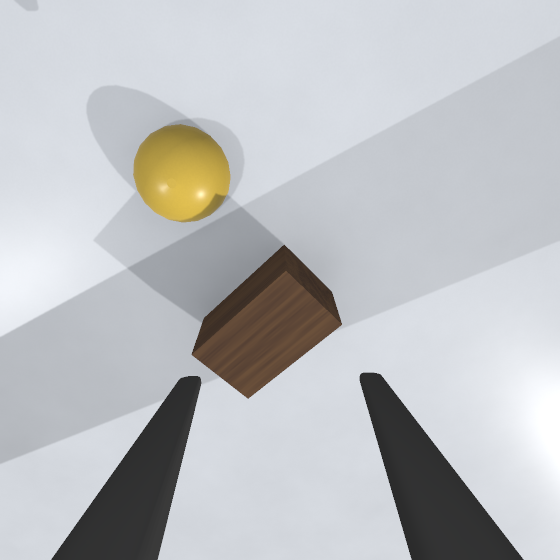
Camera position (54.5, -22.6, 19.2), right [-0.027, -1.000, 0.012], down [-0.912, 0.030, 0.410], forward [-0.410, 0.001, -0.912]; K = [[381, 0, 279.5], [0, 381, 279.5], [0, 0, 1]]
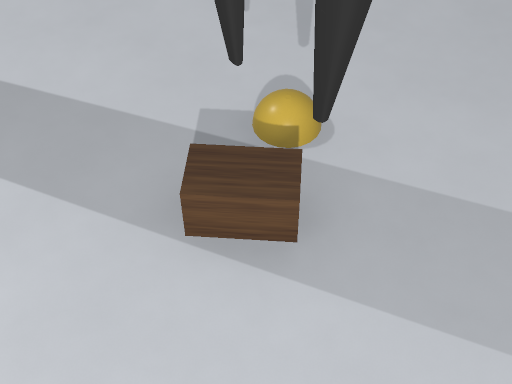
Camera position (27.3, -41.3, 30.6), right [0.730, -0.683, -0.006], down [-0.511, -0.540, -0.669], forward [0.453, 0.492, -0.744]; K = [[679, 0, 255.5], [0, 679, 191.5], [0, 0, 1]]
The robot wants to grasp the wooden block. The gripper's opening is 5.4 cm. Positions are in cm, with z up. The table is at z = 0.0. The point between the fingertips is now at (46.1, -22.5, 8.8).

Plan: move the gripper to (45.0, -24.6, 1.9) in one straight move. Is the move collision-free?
No
